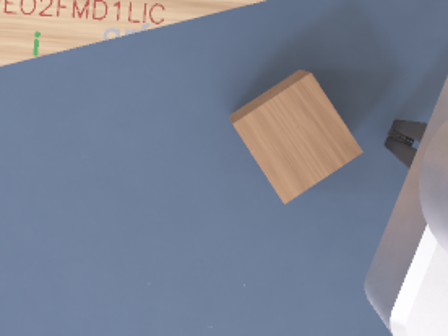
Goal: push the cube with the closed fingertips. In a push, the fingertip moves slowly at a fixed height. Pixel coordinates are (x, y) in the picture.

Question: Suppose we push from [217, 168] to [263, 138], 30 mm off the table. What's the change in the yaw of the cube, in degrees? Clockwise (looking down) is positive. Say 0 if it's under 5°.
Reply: 14
